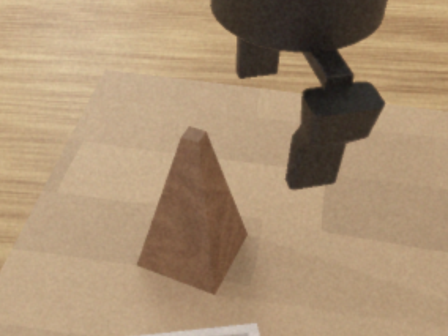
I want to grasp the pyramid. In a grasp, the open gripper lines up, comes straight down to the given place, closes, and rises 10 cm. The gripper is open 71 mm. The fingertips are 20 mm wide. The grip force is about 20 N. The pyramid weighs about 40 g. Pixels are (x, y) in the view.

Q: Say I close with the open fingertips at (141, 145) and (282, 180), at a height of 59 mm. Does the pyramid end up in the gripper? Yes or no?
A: Yes
